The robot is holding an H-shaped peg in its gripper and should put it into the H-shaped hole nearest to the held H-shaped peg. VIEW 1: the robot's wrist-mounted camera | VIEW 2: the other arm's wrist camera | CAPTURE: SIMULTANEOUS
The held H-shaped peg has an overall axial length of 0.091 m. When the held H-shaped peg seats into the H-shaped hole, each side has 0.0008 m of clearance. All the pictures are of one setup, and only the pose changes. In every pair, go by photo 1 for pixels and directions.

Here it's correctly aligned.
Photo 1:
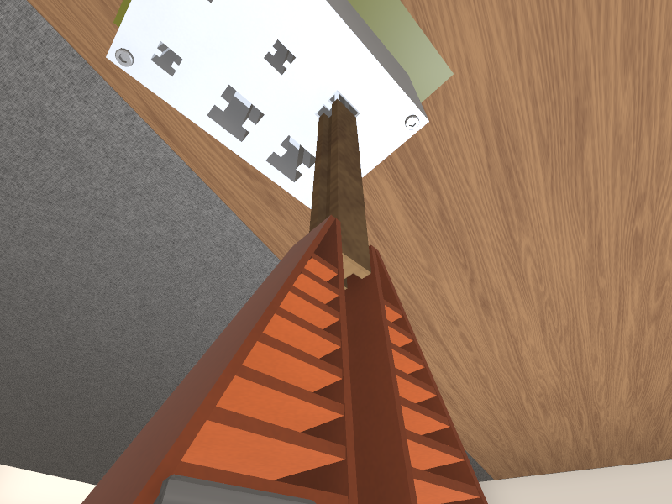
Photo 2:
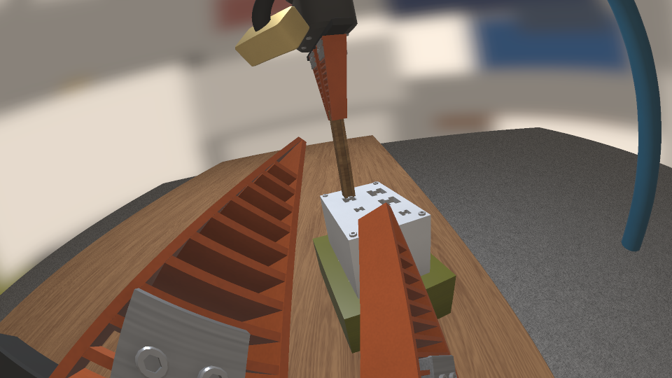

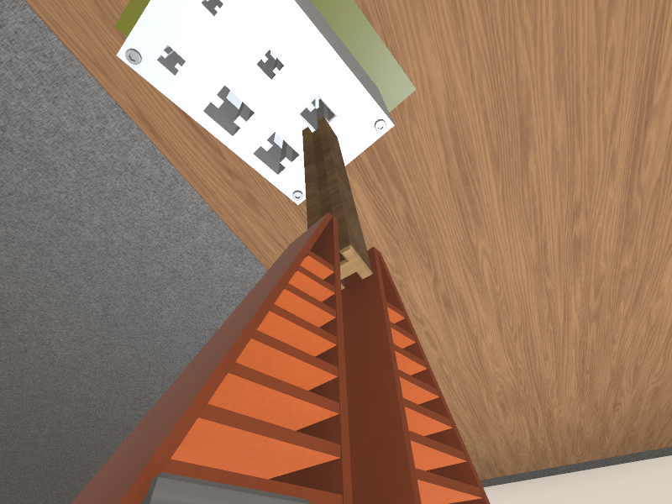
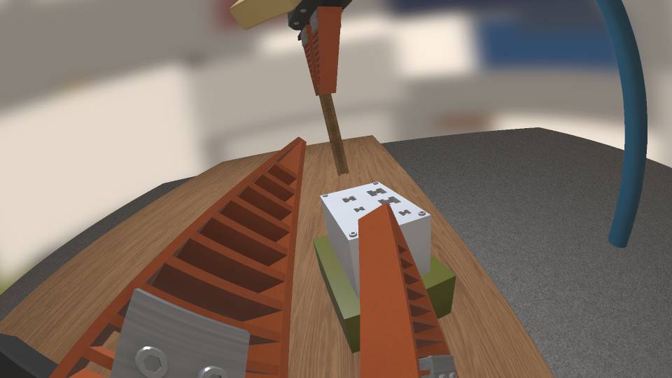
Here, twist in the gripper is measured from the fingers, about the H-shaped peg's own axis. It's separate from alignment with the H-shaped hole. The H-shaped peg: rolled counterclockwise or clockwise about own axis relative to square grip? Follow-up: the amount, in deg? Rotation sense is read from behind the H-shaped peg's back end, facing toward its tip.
Clockwise, 14 degrees
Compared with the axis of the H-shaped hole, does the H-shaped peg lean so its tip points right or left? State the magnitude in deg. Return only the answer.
Left, 3 degrees
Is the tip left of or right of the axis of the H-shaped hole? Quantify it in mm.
Right, 0.8 mm
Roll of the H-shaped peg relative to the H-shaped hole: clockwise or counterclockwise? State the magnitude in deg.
Clockwise, 11 degrees
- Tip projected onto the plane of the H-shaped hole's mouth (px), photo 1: [319, 109]

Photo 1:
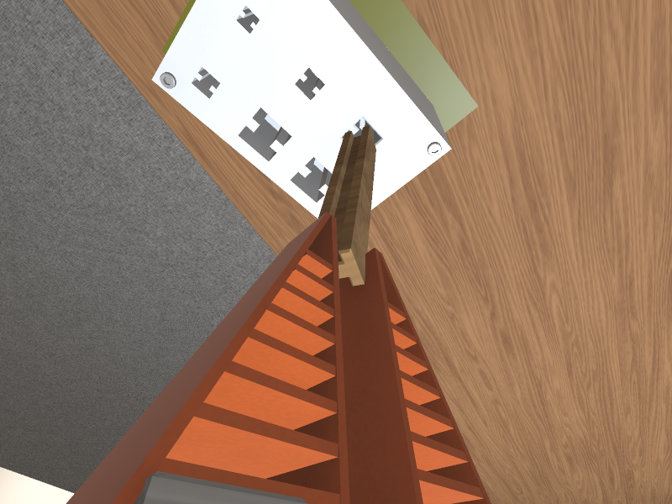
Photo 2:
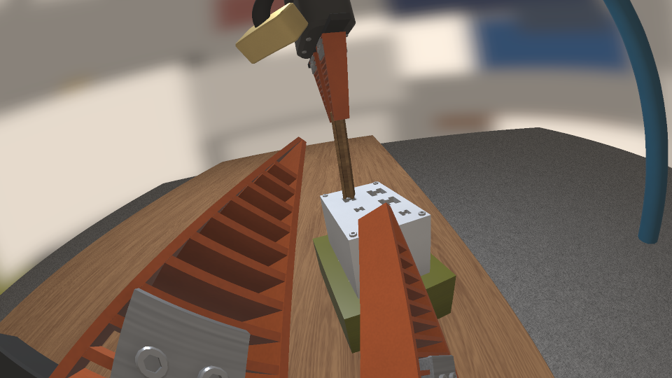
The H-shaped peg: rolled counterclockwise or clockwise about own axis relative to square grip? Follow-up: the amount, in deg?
Clockwise, 26 degrees
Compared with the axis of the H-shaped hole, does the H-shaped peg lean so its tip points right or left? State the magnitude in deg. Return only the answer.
Right, 3 degrees
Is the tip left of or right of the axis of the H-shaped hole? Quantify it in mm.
Left, 0.2 mm
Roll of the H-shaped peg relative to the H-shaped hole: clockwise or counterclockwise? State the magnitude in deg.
Clockwise, 26 degrees
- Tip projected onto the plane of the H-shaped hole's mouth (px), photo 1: [361, 138]

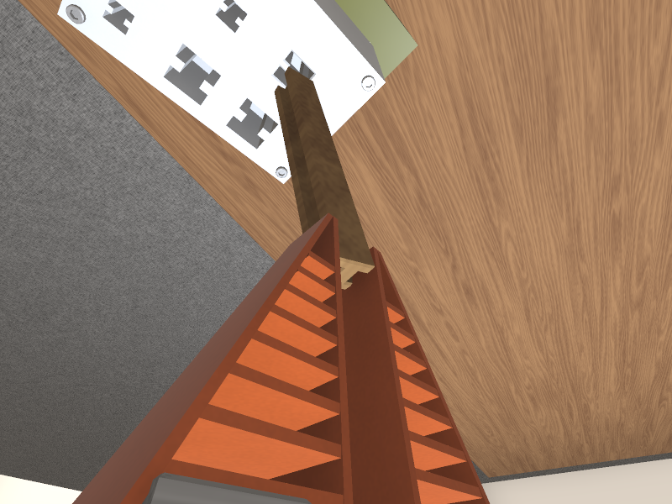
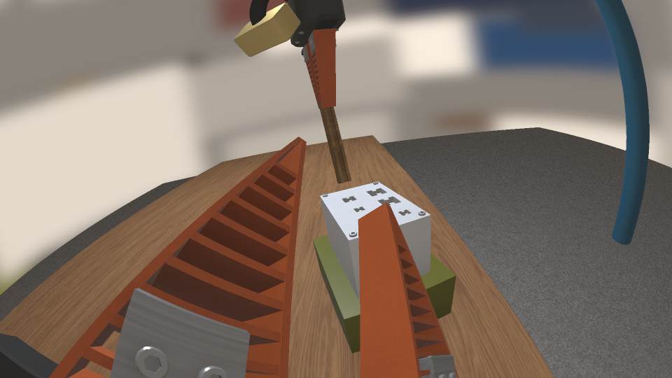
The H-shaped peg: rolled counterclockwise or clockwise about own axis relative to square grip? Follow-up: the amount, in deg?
Counterclockwise, 9 degrees
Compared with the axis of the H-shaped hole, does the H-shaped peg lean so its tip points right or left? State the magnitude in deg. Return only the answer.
Left, 14 degrees
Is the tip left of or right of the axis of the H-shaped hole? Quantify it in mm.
Right, 1.0 mm
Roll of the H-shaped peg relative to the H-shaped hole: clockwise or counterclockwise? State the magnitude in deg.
Counterclockwise, 9 degrees
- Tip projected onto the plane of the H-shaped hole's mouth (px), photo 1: [296, 70]

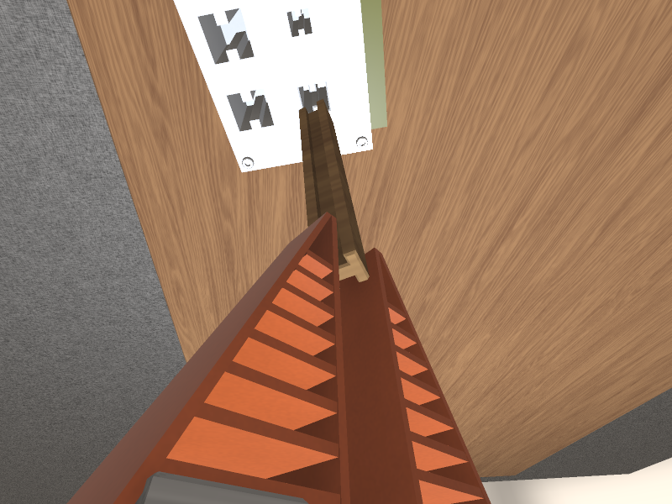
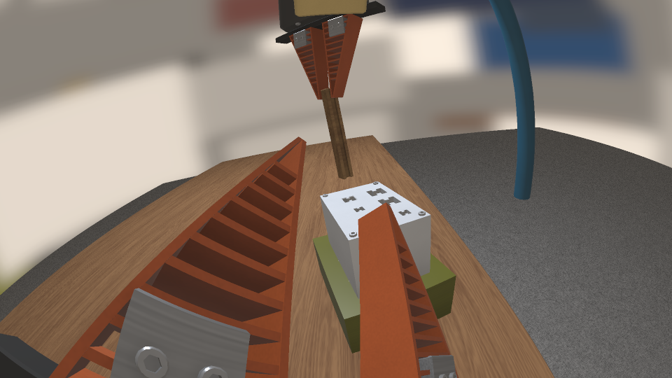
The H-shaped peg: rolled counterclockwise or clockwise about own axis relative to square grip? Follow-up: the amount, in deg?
Clockwise, 24 degrees
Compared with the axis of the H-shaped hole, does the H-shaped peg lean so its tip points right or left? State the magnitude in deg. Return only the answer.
Left, 2 degrees
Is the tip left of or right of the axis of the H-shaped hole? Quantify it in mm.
Right, 0.2 mm
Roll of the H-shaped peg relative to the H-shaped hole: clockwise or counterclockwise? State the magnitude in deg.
Counterclockwise, 13 degrees
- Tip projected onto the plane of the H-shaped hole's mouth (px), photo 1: [314, 94]
